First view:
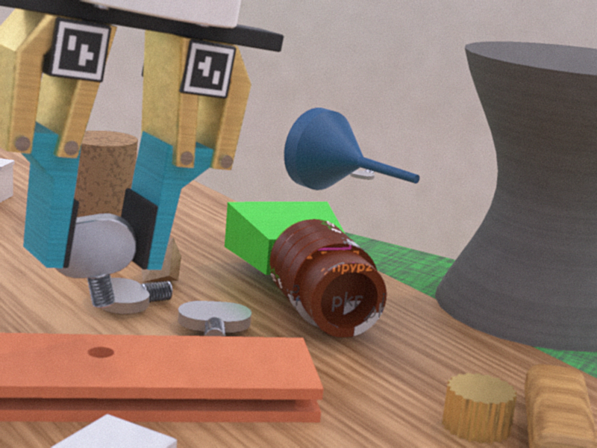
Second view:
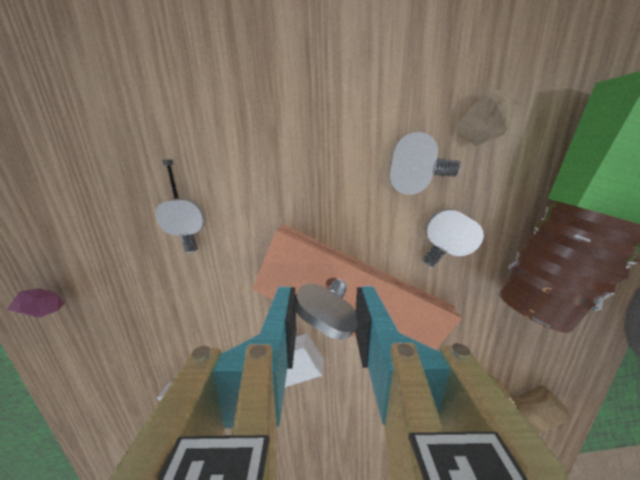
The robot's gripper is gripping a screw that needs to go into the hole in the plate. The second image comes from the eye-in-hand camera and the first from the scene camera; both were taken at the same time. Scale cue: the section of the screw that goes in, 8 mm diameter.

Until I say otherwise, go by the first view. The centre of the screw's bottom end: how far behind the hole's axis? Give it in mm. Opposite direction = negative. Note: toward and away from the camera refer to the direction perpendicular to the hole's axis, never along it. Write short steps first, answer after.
The first view: leading end at [104, 302], hole at [100, 352]
The second view: leading end at [339, 285], hole at [333, 284]
Let g be the gap along the axis, d the offset away from the first view's camera, and s the offset to the right in the first view
s ≈ 0.5 mm
In the first view it looks 16.5 mm out along the axis: 0.91 g + 0.41 d = 16.5
In the second view it looks 0.2 mm out along the axis: 0.5 g - 0.82 d + 0.28 s = 0.2
Solving: g = 14.2 mm, d = 8.6 mm
Answer: 8.6

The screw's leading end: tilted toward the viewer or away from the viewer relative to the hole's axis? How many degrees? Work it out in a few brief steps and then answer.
If it were straight, the screw would be seen about 68° from end-on
It's seen about 64° from end-on
Its rear end leans 68 - 64 = 4° toward the viewer, so its leading end points away from the viewer
Answer: away, 4°

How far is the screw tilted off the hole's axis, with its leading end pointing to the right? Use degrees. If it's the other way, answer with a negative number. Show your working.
Leading end at [104, 302]
30 mm back along its center line: [87, 221]
If it were straight, that would be at [107, 217]
The difference has a component of 19.6 px to the left
At about 3.12 px/mm, that's 19.6 / 3.12 = 6.3 mm
Its rear end leans asin(6.3 / 30) = 12° that way, so its leading end points to the right
Answer: 12

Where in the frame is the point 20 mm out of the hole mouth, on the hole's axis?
[102, 296]

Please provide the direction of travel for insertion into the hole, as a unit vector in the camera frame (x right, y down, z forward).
[-0.09, 0.95, 0.29]

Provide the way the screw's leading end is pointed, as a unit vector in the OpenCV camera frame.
[0.11, 0.91, 0.40]

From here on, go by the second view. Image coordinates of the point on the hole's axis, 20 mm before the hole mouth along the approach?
[330, 305]

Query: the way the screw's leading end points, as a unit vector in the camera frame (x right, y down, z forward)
[0.34, -0.31, 0.89]

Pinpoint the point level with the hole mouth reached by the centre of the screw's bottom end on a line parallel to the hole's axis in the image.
[340, 272]

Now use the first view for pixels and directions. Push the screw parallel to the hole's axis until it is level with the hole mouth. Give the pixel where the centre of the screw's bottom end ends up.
[102, 341]

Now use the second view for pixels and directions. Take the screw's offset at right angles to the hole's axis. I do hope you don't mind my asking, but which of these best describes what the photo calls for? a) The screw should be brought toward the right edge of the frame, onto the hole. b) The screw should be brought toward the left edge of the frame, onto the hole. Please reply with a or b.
b

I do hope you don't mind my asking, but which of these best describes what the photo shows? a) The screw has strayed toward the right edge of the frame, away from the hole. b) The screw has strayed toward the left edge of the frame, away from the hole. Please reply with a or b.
a
